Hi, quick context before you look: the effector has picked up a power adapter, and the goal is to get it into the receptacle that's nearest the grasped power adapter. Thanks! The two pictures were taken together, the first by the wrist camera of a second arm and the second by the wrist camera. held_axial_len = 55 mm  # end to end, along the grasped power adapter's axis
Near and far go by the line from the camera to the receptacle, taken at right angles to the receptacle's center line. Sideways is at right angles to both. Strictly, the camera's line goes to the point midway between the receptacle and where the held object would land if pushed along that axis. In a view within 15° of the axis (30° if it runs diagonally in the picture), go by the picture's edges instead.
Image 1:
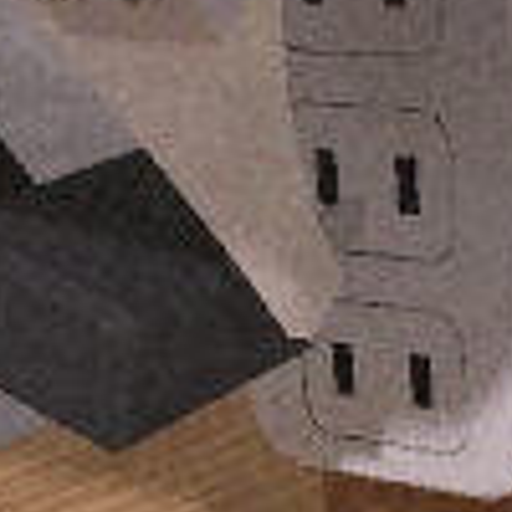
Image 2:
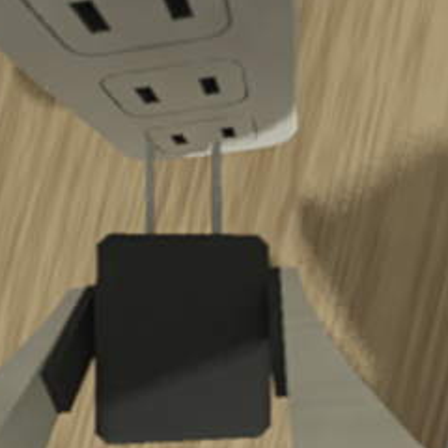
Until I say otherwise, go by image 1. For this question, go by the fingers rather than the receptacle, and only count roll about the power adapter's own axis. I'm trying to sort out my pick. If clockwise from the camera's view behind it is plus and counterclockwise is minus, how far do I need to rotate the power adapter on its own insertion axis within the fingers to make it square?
-14°

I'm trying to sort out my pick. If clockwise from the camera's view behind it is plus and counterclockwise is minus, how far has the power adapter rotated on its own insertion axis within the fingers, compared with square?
14°

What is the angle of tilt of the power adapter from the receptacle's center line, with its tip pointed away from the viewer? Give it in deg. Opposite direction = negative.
-5

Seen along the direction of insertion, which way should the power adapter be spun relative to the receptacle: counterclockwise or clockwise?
It should be spun counterclockwise.

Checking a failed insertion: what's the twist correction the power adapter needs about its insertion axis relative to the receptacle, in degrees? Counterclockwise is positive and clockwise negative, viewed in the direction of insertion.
14°

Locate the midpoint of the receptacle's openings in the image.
[366, 181]

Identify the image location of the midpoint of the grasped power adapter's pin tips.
[323, 202]

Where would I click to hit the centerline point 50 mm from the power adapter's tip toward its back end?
[48, 325]

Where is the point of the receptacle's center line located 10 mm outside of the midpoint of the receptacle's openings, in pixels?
[328, 202]

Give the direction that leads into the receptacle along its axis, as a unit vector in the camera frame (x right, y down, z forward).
[0.50, -0.29, 0.82]

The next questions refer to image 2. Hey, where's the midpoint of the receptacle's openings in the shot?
[178, 90]

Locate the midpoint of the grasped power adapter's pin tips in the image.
[183, 145]

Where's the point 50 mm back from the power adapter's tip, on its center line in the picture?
[184, 404]

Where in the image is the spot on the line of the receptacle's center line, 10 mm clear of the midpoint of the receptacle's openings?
[183, 139]

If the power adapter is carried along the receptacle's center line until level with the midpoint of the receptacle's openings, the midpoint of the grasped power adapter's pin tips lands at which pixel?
[178, 89]

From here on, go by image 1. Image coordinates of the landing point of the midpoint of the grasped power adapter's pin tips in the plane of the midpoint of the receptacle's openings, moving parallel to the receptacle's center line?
[366, 178]

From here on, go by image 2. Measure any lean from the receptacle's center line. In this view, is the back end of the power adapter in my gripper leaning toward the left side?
Yes

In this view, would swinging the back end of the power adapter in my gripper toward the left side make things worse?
Yes
